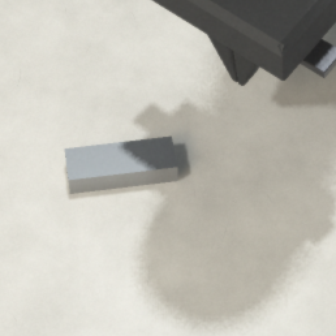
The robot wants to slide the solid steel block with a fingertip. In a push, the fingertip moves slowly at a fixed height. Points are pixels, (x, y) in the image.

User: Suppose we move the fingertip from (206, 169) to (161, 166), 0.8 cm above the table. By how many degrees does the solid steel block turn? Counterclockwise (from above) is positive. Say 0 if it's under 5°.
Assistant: 0
